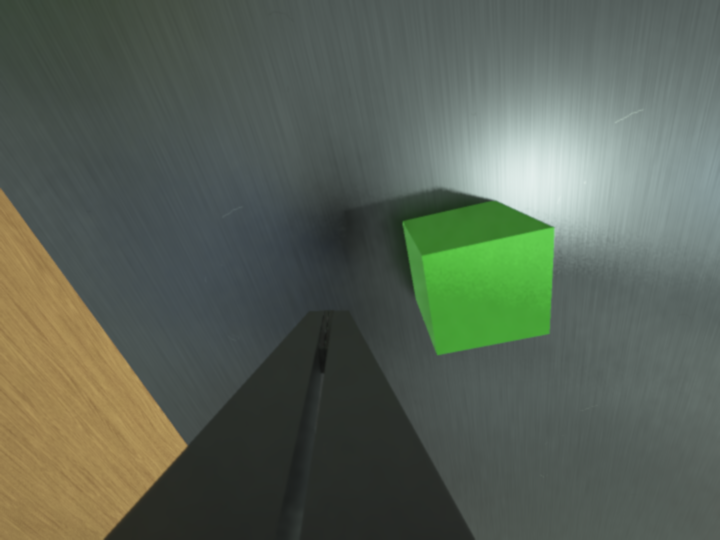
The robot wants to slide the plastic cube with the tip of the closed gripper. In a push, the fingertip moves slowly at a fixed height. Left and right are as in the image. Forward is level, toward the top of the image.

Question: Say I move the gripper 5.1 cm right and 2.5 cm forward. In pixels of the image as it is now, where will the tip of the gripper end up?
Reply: (476, 259)

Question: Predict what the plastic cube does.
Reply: It slides, and turns clockwise by about 30° (seen from above).
